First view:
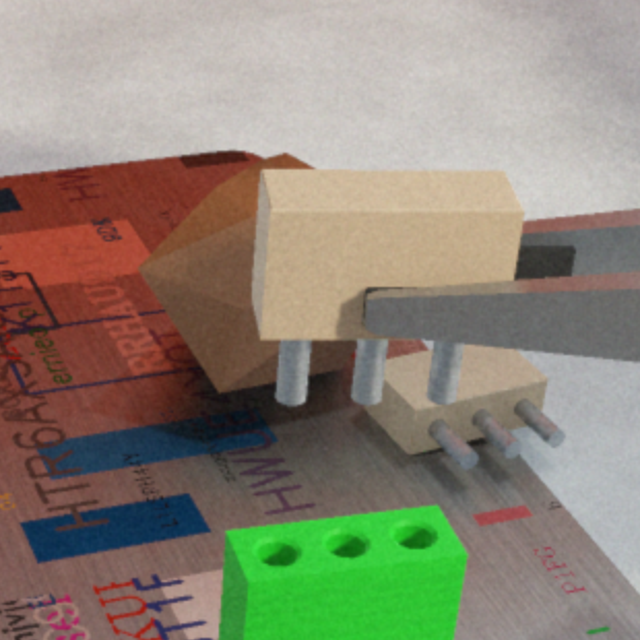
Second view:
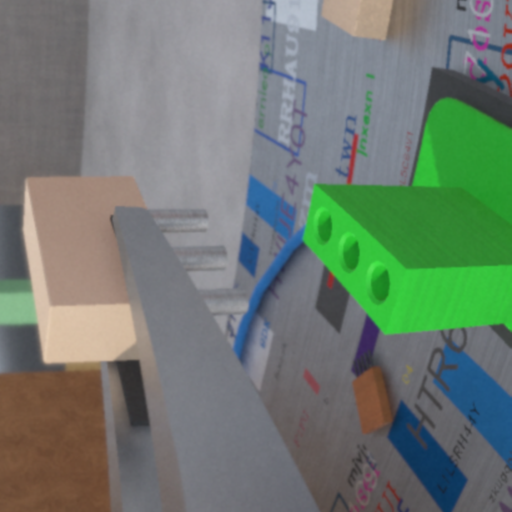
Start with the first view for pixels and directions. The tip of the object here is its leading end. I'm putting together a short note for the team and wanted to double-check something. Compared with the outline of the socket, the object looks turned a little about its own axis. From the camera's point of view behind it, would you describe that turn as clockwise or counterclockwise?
Clockwise
